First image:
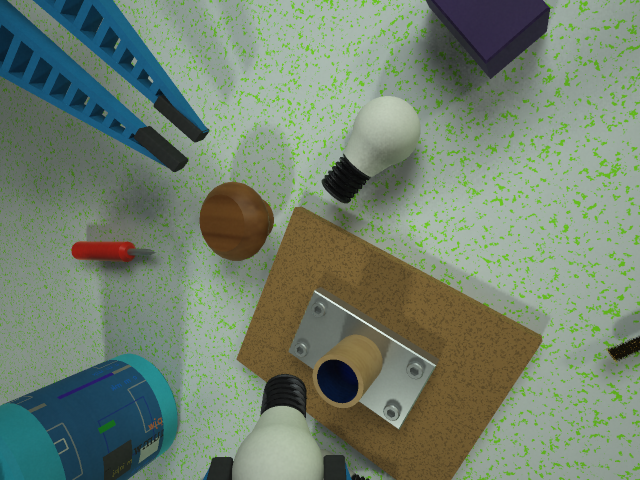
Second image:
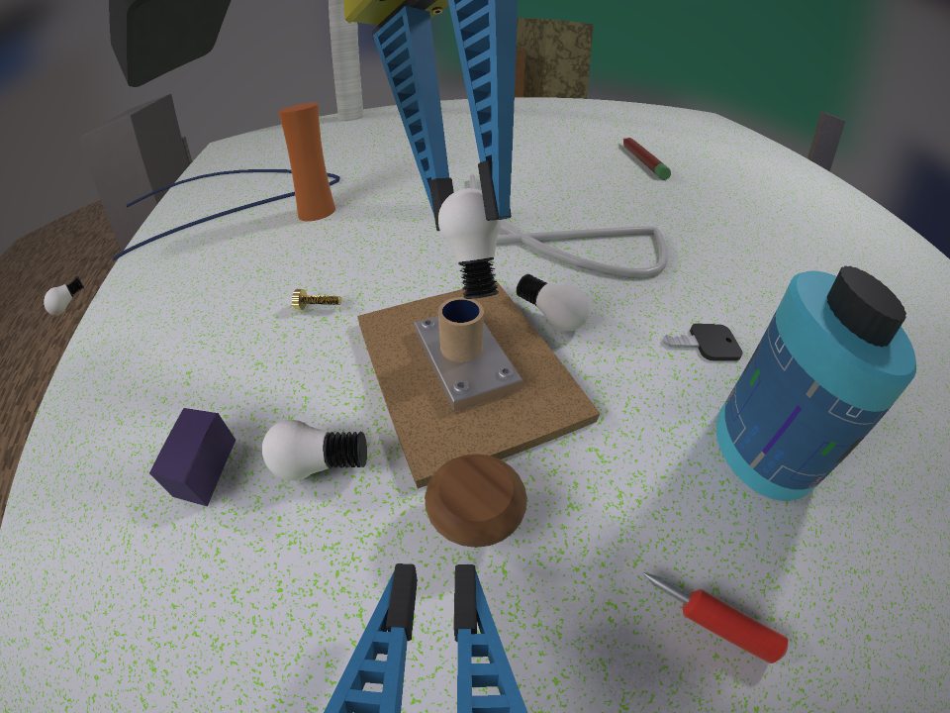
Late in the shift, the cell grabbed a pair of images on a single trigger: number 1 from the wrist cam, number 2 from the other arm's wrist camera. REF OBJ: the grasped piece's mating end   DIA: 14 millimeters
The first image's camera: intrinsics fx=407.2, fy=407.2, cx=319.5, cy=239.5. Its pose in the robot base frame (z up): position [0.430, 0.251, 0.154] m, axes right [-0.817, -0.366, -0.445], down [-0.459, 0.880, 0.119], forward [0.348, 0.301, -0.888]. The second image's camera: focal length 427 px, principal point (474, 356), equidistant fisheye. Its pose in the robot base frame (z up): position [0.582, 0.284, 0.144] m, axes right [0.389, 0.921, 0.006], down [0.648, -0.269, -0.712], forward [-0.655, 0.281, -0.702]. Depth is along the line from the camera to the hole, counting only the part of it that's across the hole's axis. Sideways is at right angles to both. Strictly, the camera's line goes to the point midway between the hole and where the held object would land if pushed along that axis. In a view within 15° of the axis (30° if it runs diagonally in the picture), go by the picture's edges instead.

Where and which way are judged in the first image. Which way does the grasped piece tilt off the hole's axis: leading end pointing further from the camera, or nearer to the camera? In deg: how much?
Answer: further, 7 degrees

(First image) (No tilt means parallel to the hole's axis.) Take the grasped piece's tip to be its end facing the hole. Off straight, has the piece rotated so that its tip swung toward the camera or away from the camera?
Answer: Away from the camera

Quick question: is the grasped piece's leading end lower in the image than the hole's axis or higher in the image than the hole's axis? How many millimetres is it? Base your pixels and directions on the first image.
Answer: higher, 9.6 mm

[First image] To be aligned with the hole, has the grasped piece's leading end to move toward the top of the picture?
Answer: no

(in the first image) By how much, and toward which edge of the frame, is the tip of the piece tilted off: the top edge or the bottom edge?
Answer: 30° toward the top edge

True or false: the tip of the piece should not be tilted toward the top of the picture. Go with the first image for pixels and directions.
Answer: True

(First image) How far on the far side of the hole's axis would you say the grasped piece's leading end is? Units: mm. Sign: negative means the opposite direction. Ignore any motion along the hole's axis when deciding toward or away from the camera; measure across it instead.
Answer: 7.3

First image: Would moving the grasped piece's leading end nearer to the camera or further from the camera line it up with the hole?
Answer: nearer
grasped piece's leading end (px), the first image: (285, 389)
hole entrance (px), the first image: (337, 381)
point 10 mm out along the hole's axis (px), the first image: (324, 394)
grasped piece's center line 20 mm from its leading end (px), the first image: (281, 441)
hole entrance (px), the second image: (460, 310)
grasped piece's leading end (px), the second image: (481, 295)
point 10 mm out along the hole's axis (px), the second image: (460, 291)
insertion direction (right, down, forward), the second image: [-0.01, 0.71, 0.70]
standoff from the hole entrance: 14.3 mm
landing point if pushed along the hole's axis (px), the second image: (480, 324)
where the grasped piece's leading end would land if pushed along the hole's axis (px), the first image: (306, 371)

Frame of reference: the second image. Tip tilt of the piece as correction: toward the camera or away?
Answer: As correction, the tip should be tilted 30° away from the camera.

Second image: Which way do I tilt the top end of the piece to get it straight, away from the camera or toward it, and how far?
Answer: Toward the camera, 30 degrees

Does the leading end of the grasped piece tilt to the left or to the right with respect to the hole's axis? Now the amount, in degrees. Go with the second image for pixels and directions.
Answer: right, 8 degrees

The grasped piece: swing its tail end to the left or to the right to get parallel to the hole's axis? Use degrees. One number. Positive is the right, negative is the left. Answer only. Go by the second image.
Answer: 8
